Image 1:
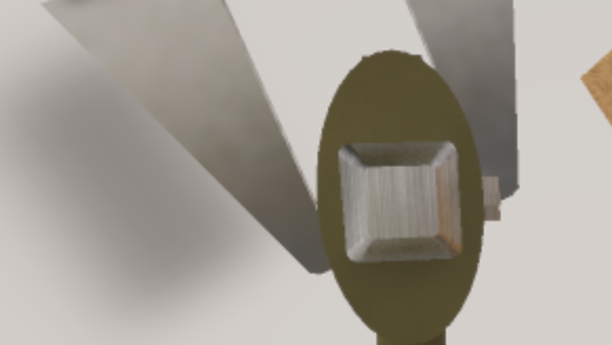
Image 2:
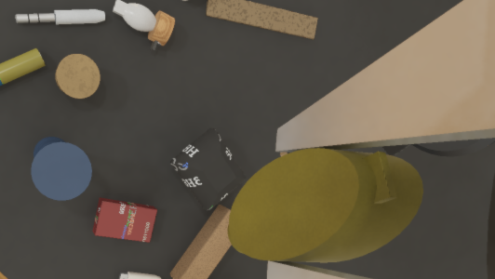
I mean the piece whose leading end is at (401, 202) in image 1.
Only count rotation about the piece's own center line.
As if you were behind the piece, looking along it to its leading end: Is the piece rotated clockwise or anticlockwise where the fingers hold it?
Anticlockwise
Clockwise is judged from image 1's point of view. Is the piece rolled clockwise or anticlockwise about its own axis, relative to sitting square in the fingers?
Clockwise
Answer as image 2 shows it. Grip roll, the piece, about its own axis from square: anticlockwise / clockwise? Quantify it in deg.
Anticlockwise, 20°
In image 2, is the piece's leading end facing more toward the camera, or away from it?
Away
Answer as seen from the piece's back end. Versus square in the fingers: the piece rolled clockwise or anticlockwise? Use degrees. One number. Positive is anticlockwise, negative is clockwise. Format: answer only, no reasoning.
+20
